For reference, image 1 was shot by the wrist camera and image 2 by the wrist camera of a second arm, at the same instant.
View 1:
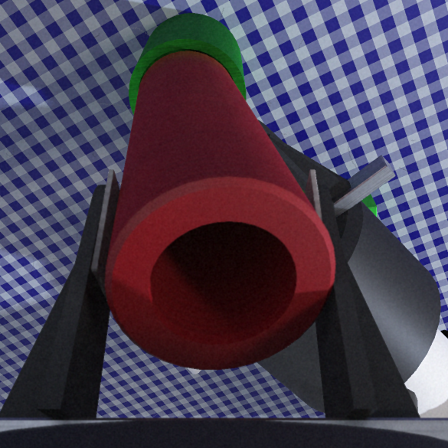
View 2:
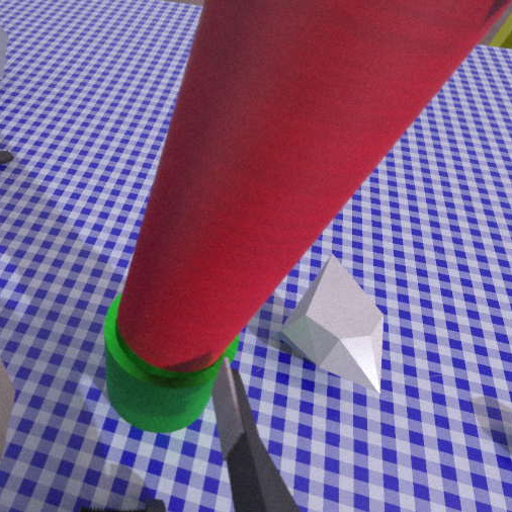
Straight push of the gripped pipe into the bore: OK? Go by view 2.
No. Swing the gripped pipe's back end 9° to the left and 3° nearer to the camera, pivoting on its tip. Then slide it straight in.
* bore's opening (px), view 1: (187,97)
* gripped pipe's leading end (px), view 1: (187,101)
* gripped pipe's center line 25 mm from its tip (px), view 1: (191,120)
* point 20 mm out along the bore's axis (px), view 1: (184,119)
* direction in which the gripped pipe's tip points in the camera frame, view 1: [-0.12, -0.40, 0.91]
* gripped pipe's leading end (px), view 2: (173,322)
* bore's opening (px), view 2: (171,327)
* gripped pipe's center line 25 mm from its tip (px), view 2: (201,267)
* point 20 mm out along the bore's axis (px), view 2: (181,288)
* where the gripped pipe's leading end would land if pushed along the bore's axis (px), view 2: (171,328)
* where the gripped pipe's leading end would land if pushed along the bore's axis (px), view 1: (187,98)
